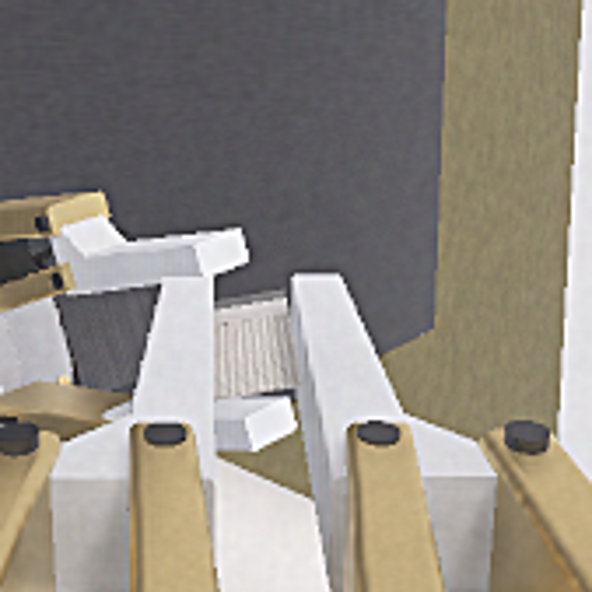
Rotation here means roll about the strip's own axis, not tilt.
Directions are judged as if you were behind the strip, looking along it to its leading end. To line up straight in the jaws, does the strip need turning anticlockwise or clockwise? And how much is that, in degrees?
10 deg clockwise
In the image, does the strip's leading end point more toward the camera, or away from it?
Away
